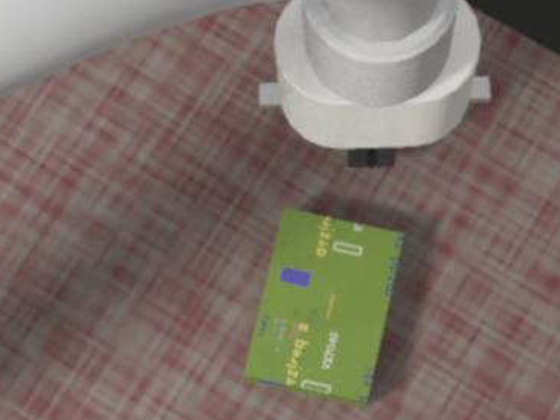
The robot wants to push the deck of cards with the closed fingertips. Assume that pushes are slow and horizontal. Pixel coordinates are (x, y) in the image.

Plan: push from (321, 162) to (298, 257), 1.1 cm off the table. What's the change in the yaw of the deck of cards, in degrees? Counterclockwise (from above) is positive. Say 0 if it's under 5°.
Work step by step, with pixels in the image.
In the image, it goes mostly down.
The center of mass is at (325, 307).
The push's line passes left of the center of mass.
Pushing down, left of the center of mass, turns it counterclockwise.
Answer: 17
